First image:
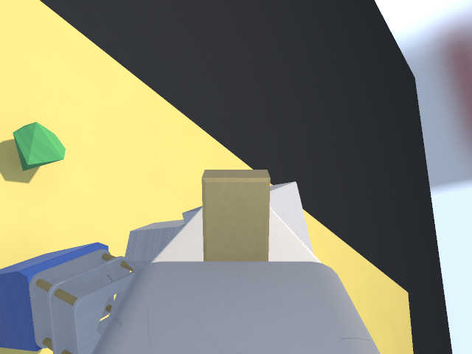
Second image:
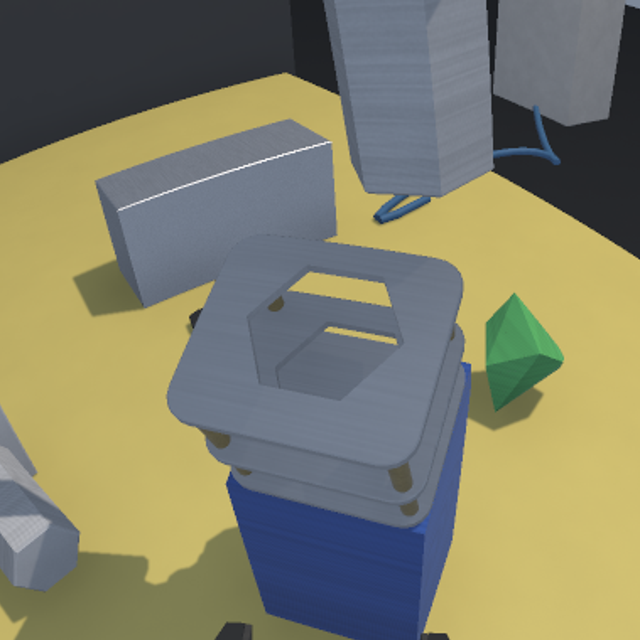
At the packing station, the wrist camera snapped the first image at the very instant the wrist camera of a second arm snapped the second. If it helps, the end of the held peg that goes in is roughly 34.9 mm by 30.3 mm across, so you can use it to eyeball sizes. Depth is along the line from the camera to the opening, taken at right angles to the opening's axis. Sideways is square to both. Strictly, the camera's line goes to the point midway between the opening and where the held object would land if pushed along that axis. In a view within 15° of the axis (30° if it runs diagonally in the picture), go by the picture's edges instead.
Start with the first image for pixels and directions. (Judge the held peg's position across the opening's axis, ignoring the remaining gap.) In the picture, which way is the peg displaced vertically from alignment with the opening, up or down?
Up

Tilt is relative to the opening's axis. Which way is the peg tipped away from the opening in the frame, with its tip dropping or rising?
dropping

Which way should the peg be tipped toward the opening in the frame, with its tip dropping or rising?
rising

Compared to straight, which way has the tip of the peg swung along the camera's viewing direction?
Away from the camera

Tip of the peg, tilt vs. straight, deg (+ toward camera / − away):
-15°

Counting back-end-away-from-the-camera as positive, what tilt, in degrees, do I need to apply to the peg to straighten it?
15 degrees
